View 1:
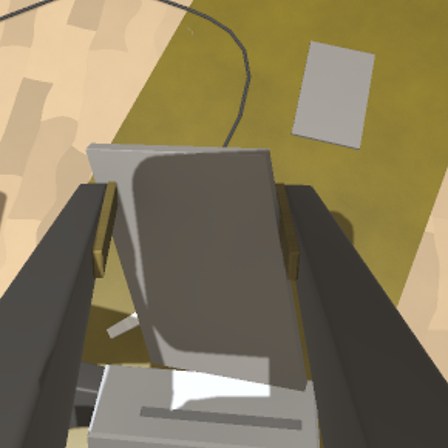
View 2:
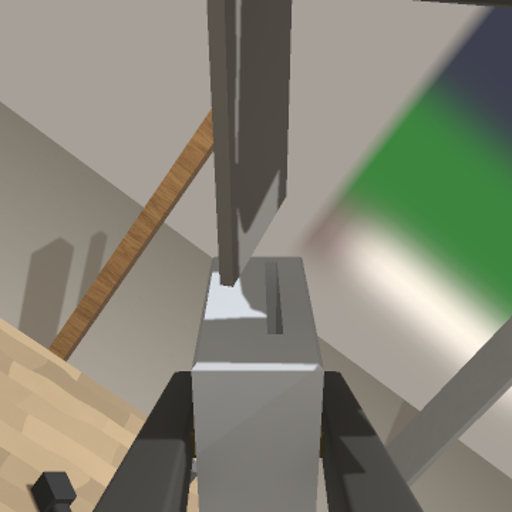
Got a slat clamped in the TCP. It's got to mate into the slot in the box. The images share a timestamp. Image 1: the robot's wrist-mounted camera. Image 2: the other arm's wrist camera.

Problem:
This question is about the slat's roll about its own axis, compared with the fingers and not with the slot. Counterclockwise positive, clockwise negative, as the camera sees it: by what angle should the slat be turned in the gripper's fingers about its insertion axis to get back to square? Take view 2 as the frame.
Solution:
21.7°

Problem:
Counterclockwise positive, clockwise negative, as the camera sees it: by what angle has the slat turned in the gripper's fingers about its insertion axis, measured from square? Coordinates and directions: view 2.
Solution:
-21.7°

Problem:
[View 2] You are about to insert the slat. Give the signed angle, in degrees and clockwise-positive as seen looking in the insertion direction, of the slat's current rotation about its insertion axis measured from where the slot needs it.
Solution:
+16.4°

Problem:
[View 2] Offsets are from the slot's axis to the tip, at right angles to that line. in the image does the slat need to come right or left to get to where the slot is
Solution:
right

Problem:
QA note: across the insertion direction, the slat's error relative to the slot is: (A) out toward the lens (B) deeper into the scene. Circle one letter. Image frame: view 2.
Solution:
B

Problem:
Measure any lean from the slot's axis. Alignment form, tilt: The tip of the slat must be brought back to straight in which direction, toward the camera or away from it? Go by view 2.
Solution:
The tip must be brought back 11.0° toward the camera.

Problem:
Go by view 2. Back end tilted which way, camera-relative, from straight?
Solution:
Toward the camera.

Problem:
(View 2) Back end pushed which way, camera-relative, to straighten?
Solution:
Away from the camera.
